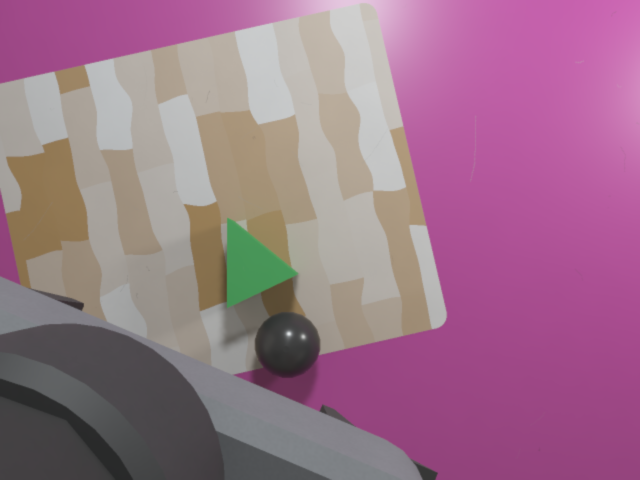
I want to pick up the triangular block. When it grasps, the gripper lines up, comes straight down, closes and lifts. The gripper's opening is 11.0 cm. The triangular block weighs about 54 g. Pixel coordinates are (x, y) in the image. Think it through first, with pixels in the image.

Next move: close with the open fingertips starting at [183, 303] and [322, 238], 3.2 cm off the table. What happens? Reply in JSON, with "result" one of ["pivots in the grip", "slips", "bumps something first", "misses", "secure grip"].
Way in: clear.
The fingers overlap it by 0.5 cm from their tips.
Width at the pads: 4.5 cm
Once gripped, the pads press on it about 25° from head-on.
Weight: about 54 g
Center of mass: [253, 266], 0.4 cm horizontally from the middle of where it's gripped
The pads can hold that.
Answer: {"result": "secure grip"}
